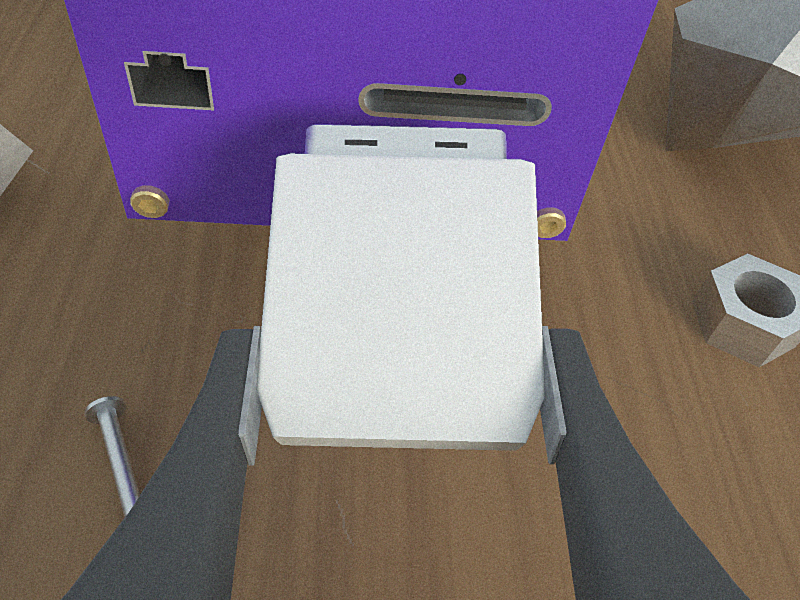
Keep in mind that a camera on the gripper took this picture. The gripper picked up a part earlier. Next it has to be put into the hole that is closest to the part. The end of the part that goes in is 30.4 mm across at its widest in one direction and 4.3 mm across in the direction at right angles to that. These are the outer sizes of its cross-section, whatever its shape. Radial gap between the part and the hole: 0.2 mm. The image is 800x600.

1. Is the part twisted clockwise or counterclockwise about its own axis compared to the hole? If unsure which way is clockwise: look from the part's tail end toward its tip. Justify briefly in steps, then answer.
Across its tip, its midline runs from (308, 130) to (503, 136)
Matched to the hole, that would run from (308, 127) to (502, 139)
So it's rolled about 4° counterclockwise
=> Counterclockwise

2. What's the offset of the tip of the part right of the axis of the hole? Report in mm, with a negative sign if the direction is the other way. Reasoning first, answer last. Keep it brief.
Tip at (406, 133), hole at (455, 105)
Gap along the axis ≈ 12.8 mm
Pushed straight in, it lands at (404, 84)
Its miss has a component of 49.3 px left
Scale that way ≈ 6.04 px/mm
Offset = 49.3 / 6.04 = 8.2 mm
=> -8.2

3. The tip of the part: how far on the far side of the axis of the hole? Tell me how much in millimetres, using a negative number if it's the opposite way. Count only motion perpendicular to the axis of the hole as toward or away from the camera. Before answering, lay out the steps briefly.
Tip at (406, 133), hole at (455, 105)
Gap along the axis ≈ 12.8 mm
Pushed straight in, it lands at (404, 84)
Its miss has a component of 24.9 px closer to the camera
Scale that way ≈ 5.14 px/mm
Offset = 24.9 / 5.14 = 4.8 mm
=> -4.8

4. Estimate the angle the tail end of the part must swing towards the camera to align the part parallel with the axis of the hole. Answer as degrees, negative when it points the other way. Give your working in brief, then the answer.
If it were straight, the part would be seen about 38° from end-on
It's seen about 58° from end-on
Its tail end leans 58 - 38 = 20° farther from the camera, so its tip points closer to the camera
=> 20

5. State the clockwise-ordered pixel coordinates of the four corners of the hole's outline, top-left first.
(366, 87), (546, 99), (540, 122), (365, 110)

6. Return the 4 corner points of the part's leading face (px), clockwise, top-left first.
(307, 123), (505, 128), (501, 143), (310, 138)

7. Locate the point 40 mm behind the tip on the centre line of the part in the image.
(400, 392)

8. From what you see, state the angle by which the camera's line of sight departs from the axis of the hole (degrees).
36°

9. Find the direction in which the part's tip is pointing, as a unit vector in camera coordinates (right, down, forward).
[0.02, -0.95, 0.33]

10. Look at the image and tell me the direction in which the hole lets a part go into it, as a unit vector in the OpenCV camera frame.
[-0.01, -0.77, 0.63]

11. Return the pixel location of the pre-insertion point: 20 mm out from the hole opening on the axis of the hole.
(463, 185)

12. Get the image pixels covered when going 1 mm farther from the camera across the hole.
5.0

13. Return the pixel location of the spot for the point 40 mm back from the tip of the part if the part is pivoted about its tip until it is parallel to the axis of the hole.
(412, 347)
